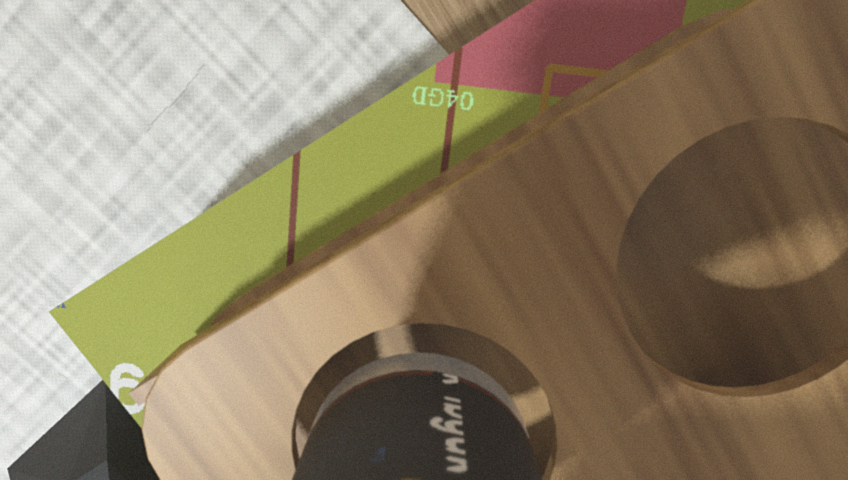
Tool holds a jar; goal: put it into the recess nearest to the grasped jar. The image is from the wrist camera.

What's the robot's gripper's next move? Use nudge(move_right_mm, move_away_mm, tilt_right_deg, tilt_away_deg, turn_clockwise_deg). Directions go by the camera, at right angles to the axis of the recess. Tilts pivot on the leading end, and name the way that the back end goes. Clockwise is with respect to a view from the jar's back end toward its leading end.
nudge(0.8, 1.0, 0, 0, 0)
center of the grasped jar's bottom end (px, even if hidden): [419, 448]
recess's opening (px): [423, 448]
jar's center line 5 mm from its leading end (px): [418, 465]
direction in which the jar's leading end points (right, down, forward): [0.01, -0.23, 0.97]
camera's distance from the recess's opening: 10.7 cm
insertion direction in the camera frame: [0.01, -0.23, 0.97]
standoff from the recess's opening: 1.5 mm
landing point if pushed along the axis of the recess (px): [419, 443]
